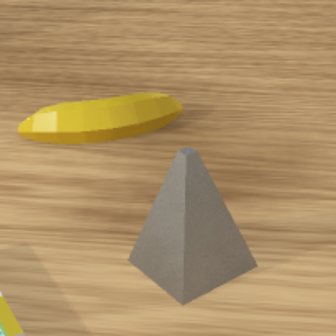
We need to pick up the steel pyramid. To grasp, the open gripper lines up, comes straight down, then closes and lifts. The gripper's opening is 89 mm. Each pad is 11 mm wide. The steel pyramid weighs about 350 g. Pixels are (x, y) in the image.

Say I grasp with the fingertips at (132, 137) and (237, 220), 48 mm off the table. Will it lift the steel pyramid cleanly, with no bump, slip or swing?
Yes
